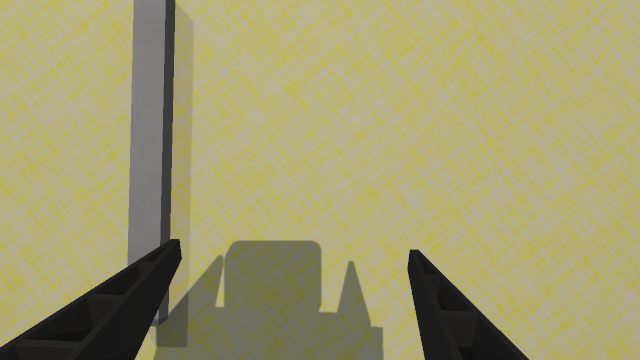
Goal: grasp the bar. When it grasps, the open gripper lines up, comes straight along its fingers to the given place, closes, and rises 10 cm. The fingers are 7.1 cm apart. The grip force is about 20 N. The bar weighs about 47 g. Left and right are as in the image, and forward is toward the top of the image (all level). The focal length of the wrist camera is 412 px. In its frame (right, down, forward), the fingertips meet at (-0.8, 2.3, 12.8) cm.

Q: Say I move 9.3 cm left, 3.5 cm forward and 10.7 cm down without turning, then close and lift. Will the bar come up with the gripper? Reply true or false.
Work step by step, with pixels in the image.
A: Open fingertips: (87, 159) and (209, 164)
Their height above the table: 1.1 cm
Way in: clear.
The fingers overlap it by 0.5 cm from their tips.
Width at the pads: 1.8 cm
Once gripped, the pads press on it head-on.
Weight: about 47 g
Center of mass: (151, 157)
The pads can hold that.
Answer: true
